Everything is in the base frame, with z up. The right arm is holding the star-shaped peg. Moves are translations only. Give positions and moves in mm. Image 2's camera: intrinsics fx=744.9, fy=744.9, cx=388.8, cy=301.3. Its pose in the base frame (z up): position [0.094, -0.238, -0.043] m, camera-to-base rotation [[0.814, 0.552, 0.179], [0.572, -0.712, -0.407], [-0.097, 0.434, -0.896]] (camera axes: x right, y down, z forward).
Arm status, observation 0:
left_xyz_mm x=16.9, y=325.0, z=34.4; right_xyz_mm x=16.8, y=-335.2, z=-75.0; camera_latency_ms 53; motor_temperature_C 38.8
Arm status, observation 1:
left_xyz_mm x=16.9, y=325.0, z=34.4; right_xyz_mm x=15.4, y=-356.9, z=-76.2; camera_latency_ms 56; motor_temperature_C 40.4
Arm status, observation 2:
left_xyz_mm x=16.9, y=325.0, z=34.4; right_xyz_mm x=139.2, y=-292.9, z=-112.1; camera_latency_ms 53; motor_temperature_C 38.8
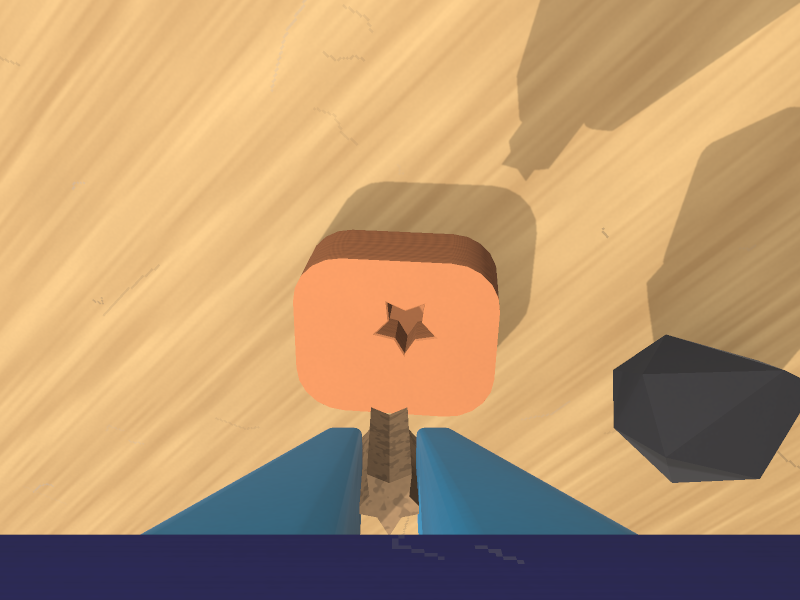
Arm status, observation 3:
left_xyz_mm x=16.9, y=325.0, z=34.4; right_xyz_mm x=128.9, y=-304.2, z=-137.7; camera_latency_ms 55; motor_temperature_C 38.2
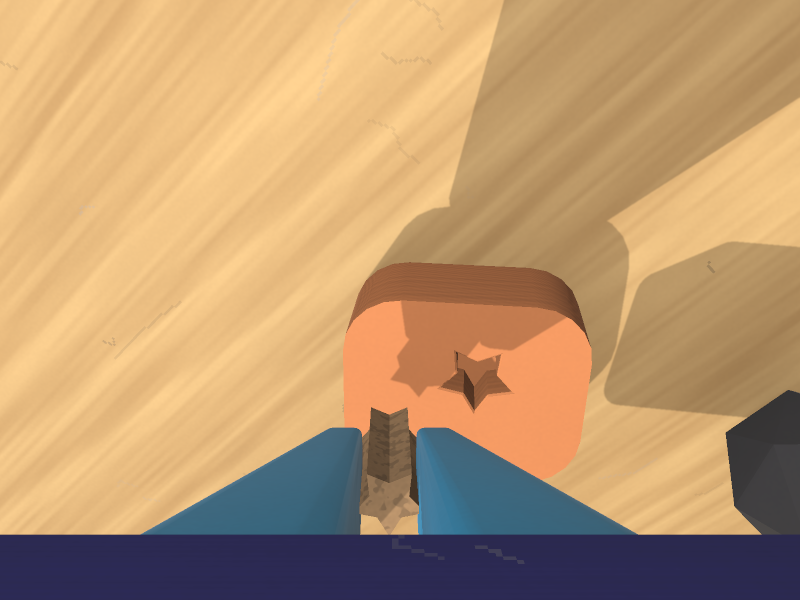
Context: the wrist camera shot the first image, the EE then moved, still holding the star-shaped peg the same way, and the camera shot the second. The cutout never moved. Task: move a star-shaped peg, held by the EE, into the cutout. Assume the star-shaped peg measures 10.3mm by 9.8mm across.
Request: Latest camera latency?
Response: 55 ms
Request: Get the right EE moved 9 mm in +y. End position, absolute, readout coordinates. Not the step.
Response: x=128.9, y=-295.2, z=-137.7
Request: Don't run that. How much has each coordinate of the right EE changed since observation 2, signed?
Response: x=-10.3, y=-11.3, z=-25.6
